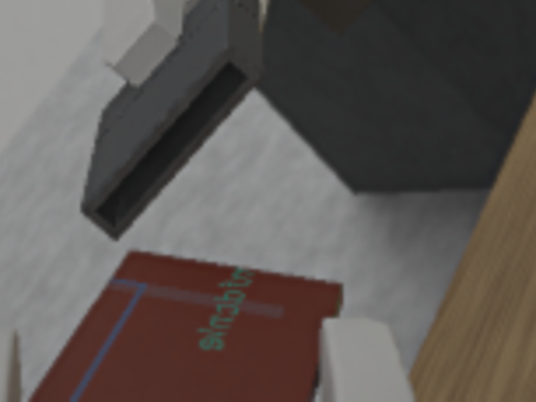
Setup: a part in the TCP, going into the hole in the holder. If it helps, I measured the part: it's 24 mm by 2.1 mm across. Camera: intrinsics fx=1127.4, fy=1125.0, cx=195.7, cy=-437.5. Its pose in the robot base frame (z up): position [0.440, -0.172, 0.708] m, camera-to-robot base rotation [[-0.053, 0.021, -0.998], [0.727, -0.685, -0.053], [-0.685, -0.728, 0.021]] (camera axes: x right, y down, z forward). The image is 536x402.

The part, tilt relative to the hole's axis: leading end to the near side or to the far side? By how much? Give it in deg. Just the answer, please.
far side, 6°
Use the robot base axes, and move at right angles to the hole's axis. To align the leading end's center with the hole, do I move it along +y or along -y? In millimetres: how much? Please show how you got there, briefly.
Move right ≈ -7.8 mm, along [-0.02, 0.70, -0.72]
Move to the far side ≈ -6.3 mm, along [-0.02, -0.72, -0.70]
y: -7.8 × 0.7 + -6.3 × -0.72 = -0.9 mm
Answer: -y, 0.9 mm
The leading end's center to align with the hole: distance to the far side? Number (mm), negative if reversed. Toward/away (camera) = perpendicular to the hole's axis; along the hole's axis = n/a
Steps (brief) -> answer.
Leading end at (233, 274), hole at (171, 144)
Gap along the axis ≈ 13.7 mm
Pushed straight in, it lands at (233, 199)
Its miss has a component of 50.7 px to the far side
Scale that way ≈ 8.05 px/mm
Offset = 50.7 / 8.05 = 6.3 mm
Answer: -6.3
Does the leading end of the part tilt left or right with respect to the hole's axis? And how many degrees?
right, 15°
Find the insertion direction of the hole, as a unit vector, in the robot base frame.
[-1.00, 0.00, 0.03]
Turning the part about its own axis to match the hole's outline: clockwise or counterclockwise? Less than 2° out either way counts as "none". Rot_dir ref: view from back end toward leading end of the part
counterclockwise
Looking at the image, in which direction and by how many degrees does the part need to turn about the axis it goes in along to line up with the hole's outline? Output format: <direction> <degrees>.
counterclockwise 48
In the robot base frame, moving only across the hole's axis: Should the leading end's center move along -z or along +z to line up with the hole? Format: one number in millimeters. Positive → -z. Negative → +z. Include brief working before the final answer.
Move right ≈ -7.8 mm, along [-0.02, 0.70, -0.72]
Move to the far side ≈ -6.3 mm, along [-0.02, -0.72, -0.70]
z: -7.8 × -0.72 + -6.3 × -0.7 = 10.0 mm
Answer: -10.0
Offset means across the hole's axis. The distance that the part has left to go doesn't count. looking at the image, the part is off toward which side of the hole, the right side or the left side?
the right side
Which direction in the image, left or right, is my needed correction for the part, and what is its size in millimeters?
Left, 7.8 mm
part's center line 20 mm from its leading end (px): (177, 390)
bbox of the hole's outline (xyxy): [94, 60, 248, 228]
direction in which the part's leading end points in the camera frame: [0.29, 0.07, 0.95]
